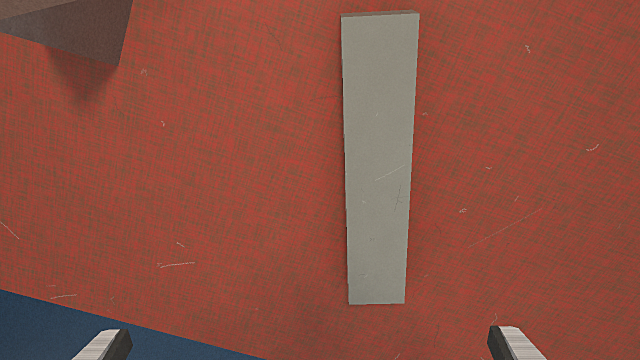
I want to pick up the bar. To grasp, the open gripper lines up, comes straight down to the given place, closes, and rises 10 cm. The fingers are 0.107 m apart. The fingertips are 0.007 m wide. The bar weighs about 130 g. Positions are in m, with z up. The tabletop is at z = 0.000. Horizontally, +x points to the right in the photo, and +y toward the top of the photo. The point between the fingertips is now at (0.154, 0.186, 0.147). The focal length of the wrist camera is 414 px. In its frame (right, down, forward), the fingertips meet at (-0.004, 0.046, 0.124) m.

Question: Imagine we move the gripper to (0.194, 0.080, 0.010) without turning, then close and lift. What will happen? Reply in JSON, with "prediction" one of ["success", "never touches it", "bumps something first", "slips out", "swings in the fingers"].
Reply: {"prediction": "success"}
